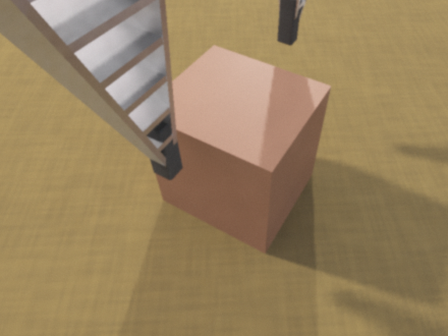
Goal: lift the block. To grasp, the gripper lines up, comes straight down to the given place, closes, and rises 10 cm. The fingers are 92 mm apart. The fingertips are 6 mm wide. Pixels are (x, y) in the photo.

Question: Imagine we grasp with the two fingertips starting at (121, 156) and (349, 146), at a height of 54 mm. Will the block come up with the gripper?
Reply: No.
